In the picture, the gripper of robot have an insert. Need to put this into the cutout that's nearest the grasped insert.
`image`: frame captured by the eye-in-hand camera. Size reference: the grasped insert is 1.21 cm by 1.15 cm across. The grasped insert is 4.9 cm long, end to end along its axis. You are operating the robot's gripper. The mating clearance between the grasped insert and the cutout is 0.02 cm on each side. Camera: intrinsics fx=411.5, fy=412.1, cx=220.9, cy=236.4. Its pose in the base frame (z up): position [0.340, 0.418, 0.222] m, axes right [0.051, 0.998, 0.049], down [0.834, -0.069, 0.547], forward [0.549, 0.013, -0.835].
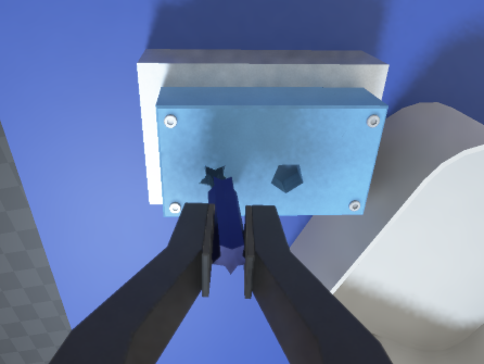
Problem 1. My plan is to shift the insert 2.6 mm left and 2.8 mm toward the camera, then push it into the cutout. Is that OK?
Yes. It's already straight, so go ahead.

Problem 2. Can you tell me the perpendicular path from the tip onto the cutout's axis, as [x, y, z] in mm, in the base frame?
[-2.7, -2.7, 0.0]

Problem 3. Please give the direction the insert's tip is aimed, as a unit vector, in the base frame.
[0.00, -0.01, -1.00]

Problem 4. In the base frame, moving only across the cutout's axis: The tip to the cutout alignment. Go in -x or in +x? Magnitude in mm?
2.7 mm -x

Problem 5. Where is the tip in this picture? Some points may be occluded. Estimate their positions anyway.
(222, 187)

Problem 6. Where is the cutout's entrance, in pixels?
(214, 178)

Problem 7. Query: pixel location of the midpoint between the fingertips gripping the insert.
(229, 223)

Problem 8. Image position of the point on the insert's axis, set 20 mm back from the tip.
(225, 212)

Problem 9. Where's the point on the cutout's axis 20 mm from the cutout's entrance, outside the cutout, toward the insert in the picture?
(216, 201)

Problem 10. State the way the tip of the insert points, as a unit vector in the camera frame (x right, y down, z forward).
[-0.06, -0.55, 0.83]

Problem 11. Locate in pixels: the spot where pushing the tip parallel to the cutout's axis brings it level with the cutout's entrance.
(221, 184)

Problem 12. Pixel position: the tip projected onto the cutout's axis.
(215, 182)

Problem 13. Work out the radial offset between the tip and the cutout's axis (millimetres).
3.8
